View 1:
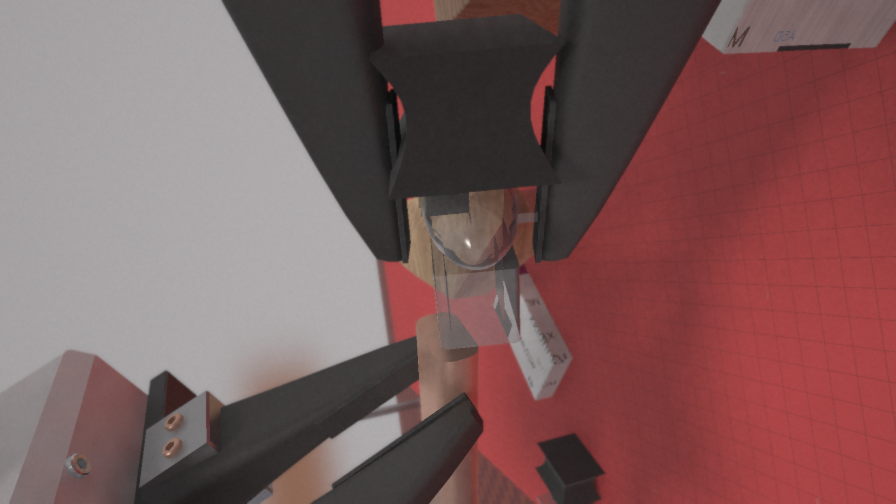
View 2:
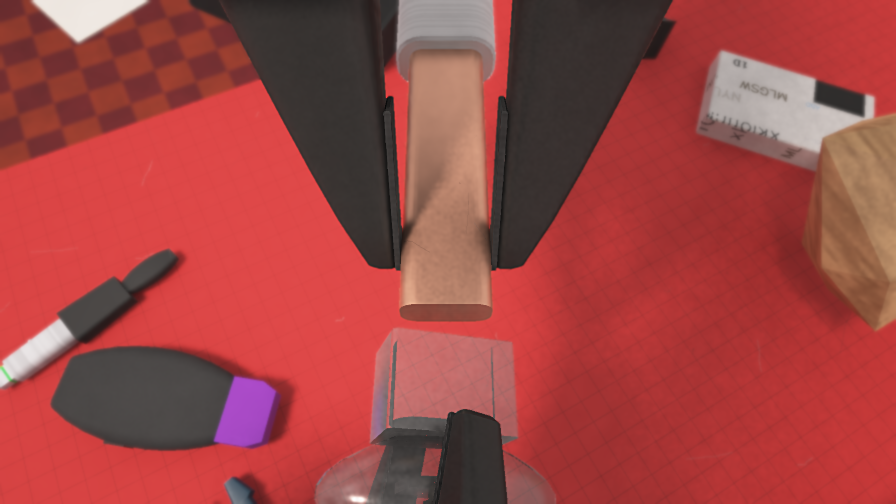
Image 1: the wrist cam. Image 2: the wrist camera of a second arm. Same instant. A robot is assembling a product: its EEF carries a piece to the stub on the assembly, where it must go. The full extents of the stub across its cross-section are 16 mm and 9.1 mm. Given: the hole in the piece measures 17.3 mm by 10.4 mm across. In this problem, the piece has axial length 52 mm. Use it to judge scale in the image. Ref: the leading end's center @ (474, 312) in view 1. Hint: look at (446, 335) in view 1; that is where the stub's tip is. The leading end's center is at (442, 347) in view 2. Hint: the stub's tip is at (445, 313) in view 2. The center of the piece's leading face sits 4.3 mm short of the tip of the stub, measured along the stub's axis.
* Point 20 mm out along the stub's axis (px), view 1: (443, 246)
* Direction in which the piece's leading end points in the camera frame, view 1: [0.08, 0.87, 0.49]
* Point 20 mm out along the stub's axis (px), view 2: (445, 435)
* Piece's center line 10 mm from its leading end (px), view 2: (442, 404)
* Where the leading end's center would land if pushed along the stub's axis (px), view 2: (442, 324)
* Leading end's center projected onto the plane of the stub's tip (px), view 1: (474, 329)
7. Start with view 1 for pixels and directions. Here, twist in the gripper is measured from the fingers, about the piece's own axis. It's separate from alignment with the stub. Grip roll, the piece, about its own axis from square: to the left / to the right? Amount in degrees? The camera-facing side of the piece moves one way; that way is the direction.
5.6° right
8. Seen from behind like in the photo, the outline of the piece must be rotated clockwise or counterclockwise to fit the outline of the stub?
counterclockwise
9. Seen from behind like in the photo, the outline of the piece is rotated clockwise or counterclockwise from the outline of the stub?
clockwise
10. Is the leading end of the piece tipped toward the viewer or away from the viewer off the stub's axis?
Away
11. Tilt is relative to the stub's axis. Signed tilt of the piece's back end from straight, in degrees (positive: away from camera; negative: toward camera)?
-1.6°
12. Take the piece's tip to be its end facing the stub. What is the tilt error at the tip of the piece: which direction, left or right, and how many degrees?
Right, 3.0°
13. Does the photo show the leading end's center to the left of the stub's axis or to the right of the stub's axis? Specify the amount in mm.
6 mm right
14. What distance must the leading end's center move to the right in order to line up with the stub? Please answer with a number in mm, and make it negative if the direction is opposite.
-6
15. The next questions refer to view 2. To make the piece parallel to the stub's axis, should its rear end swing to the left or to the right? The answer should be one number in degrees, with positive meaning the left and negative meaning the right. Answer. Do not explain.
-0.3
